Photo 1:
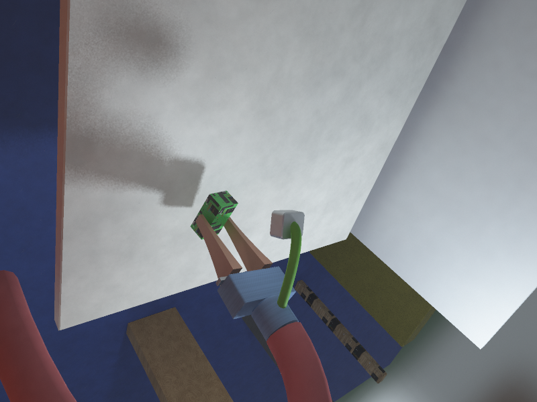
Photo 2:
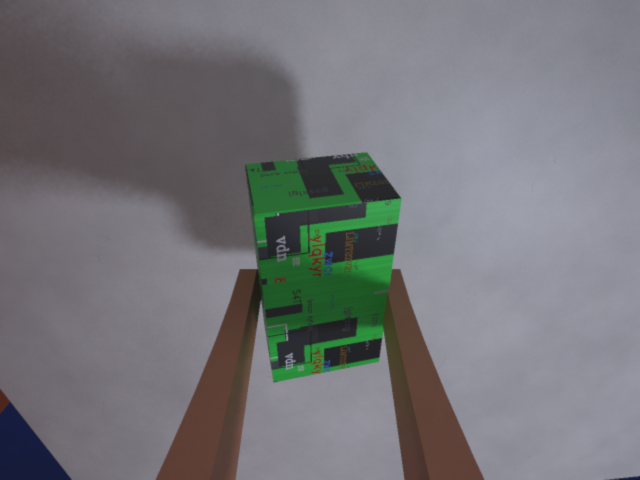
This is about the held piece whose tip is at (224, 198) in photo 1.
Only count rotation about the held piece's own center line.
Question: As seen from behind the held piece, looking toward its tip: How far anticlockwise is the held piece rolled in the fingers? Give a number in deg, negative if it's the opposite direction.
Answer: -12.9
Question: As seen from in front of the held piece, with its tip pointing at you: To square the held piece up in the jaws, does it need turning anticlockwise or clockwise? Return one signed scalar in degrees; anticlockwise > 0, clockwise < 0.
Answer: -12.9
